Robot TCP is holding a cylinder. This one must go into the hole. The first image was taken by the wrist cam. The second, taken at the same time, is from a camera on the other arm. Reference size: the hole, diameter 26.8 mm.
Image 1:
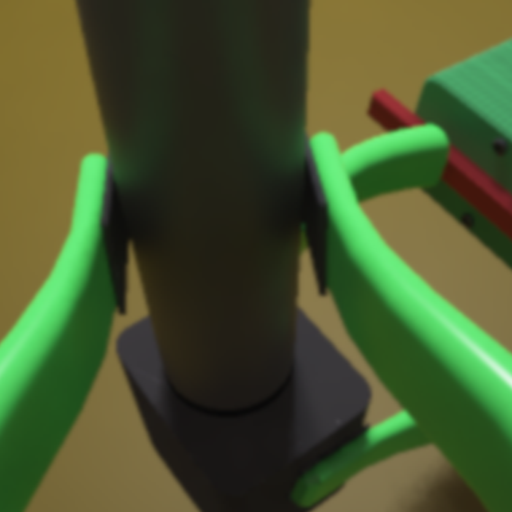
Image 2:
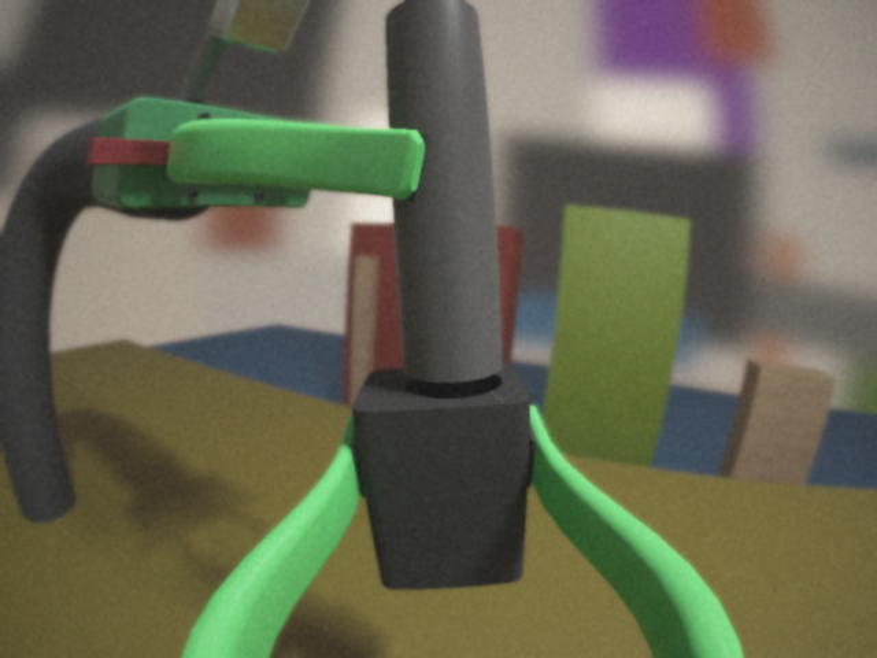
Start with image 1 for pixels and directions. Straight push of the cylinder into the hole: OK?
Yes. It's lined up and straight, so push it straight in.
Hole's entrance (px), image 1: (228, 357)
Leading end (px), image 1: (227, 348)
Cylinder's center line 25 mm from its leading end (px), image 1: (221, 285)
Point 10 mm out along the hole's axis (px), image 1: (226, 335)
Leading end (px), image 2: (452, 367)
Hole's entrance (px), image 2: (453, 382)
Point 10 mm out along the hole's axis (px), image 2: (451, 346)
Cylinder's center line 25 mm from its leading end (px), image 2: (447, 274)
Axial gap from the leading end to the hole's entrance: 4 mm
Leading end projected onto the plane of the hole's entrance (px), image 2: (453, 382)
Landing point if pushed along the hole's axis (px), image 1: (228, 357)
